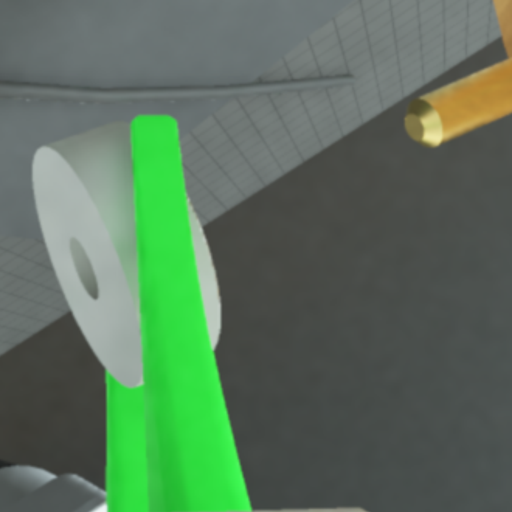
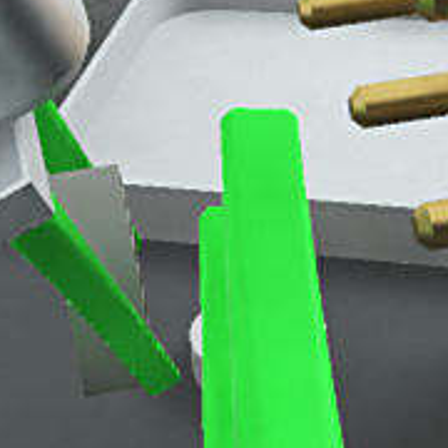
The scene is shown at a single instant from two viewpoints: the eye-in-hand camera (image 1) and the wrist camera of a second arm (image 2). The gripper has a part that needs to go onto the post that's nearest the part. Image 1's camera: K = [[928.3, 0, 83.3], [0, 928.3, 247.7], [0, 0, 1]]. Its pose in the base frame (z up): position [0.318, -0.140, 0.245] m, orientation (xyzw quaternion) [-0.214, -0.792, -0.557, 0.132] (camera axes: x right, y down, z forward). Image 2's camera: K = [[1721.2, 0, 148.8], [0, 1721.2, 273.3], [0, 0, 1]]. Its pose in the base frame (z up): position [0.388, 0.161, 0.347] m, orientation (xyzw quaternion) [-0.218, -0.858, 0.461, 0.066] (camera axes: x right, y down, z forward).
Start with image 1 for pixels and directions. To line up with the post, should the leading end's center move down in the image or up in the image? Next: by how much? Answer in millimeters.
0.0 mm
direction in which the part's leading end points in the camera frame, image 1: [0.90, -0.35, 0.25]
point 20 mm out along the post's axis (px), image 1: [294, 179]
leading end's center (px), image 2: [136, 273]
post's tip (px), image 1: [414, 127]
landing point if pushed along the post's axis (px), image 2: [415, 228]
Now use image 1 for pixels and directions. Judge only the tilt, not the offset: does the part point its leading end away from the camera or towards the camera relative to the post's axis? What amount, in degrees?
away, 1°
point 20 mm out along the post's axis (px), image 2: [280, 250]
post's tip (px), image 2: [415, 228]
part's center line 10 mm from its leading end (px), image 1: [86, 267]
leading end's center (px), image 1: [156, 240]
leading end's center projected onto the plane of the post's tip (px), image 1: [414, 127]
